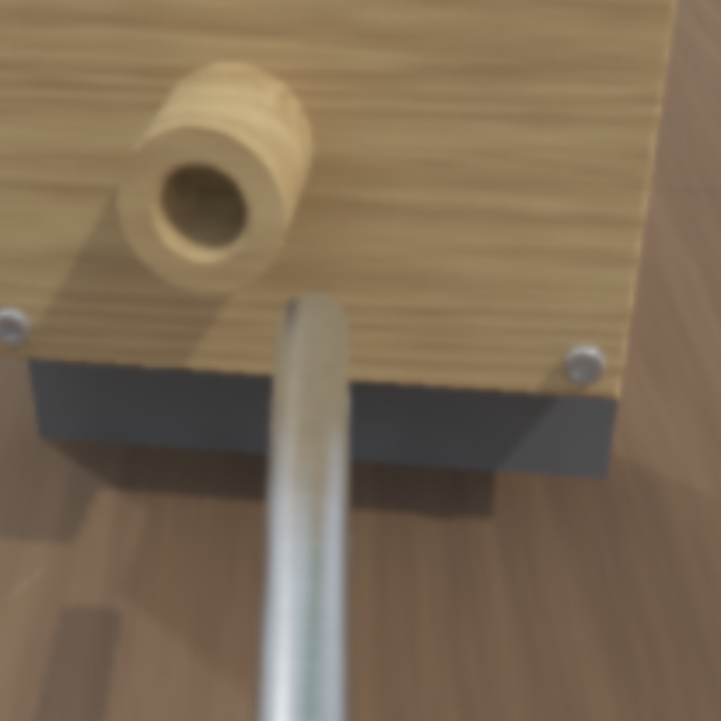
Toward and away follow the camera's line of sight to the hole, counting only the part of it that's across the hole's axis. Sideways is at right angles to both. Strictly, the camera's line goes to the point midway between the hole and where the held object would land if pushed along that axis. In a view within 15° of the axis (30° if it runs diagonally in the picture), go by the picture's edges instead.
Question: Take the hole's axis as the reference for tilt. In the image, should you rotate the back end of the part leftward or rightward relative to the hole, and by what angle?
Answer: Leftward, 7°

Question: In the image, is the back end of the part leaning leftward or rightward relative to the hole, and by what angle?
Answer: Rightward, 7°

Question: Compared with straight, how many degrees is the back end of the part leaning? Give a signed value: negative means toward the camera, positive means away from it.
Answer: -4°

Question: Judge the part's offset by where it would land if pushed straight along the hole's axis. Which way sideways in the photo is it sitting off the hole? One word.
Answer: right
